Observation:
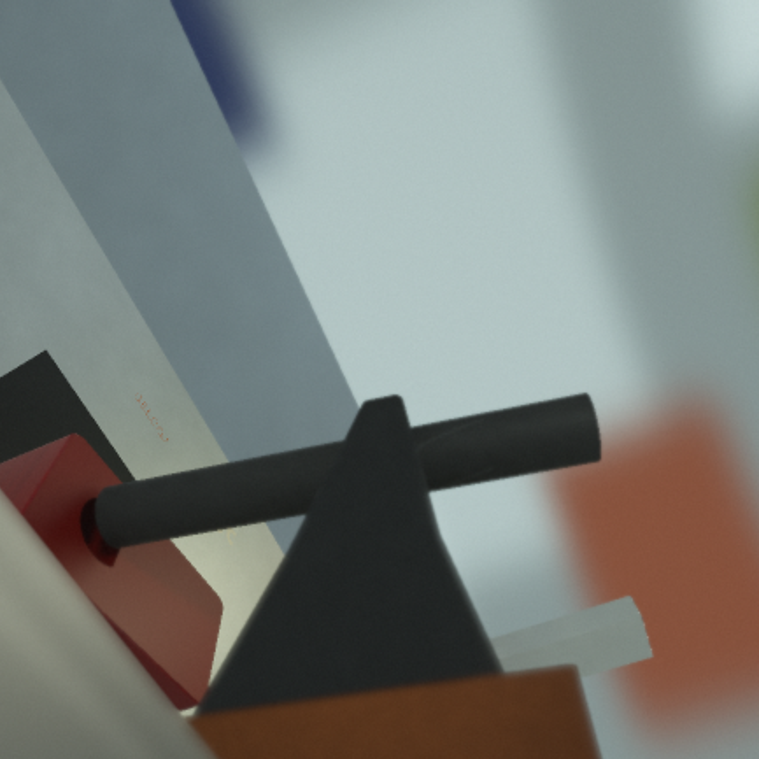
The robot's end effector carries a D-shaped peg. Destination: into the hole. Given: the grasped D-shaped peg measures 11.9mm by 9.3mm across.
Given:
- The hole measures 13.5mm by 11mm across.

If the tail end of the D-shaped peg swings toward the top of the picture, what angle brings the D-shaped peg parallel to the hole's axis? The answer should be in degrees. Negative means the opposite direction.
10

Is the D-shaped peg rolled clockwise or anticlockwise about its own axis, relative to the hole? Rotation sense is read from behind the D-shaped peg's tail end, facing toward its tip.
anticlockwise

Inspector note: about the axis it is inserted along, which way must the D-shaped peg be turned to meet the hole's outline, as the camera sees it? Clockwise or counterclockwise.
clockwise

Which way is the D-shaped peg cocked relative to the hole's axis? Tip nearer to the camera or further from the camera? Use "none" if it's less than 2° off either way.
none

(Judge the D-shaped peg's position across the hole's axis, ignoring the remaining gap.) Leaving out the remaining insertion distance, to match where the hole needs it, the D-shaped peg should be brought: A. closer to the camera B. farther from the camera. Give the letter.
A

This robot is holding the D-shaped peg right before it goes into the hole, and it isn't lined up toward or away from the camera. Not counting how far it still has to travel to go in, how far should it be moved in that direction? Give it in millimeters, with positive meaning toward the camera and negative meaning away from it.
+2.1 mm

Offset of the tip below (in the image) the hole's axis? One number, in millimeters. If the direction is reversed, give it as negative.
-2.1

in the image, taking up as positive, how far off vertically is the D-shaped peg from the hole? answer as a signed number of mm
+2.1 mm

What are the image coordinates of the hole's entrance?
(106, 532)

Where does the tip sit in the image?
(115, 517)

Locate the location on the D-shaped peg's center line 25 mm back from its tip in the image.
(241, 493)

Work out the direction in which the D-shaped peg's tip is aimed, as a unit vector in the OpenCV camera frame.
[-0.97, 0.18, 0.14]

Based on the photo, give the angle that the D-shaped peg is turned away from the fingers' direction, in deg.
90

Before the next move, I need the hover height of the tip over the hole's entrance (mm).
1.4

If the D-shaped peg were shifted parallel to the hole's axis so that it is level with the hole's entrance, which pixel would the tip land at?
(109, 519)
